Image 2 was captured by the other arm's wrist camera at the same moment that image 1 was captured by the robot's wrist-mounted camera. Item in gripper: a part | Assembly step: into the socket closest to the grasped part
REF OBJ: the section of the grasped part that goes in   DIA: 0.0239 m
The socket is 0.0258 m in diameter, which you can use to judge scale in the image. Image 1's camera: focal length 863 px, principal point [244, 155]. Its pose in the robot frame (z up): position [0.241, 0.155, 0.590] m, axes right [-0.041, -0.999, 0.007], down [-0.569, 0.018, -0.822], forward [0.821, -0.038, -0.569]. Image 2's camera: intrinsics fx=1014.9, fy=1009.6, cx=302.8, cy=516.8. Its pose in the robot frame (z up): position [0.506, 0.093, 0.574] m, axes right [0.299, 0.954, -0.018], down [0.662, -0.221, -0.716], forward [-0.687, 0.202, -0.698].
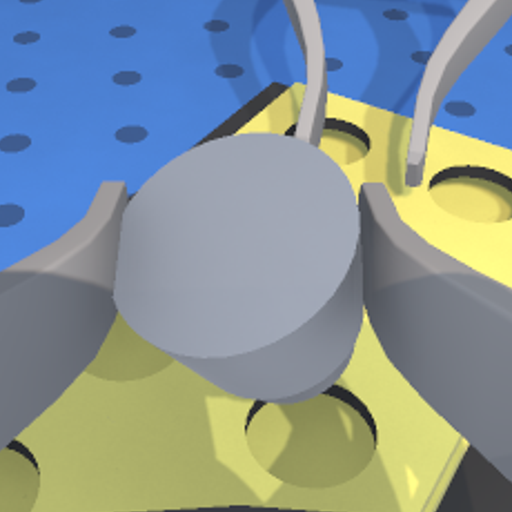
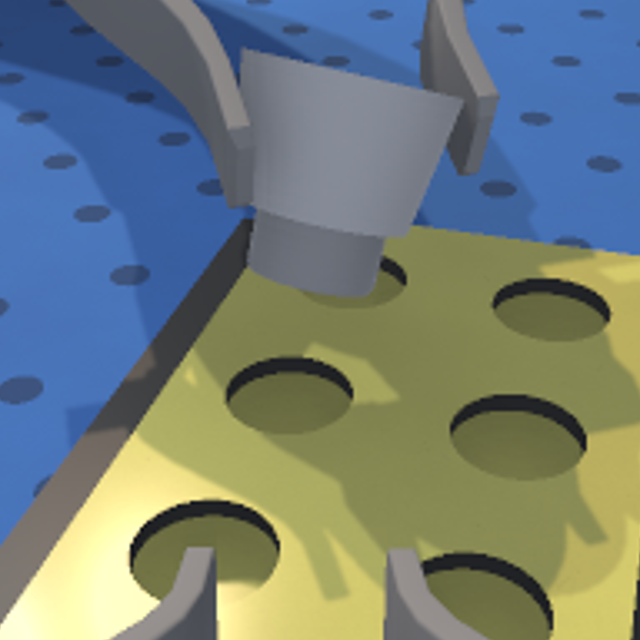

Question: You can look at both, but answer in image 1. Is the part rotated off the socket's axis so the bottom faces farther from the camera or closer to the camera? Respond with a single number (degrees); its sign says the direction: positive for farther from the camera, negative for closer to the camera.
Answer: 18
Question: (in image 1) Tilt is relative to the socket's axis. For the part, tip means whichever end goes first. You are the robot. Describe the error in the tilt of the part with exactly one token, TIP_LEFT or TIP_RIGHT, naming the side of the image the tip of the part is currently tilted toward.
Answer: TIP_RIGHT
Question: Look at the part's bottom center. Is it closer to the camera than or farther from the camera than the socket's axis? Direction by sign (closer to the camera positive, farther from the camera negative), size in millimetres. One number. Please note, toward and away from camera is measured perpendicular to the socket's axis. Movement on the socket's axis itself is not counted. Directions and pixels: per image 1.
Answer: 1
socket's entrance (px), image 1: [311, 430]
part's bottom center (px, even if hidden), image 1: [291, 342]
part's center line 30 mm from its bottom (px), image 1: [240, 254]
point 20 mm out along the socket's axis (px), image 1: [316, 359]
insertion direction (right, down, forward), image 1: [-0.01, 0.82, 0.57]
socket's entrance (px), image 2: [288, 393]
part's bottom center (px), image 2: [309, 278]
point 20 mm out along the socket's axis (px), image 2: [285, 308]
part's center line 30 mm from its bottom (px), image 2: [346, 108]
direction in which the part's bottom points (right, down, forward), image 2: [-0.21, 0.89, 0.40]
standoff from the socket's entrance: 25 mm
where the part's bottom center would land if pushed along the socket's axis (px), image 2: [311, 388]
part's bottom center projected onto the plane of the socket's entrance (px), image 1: [286, 432]
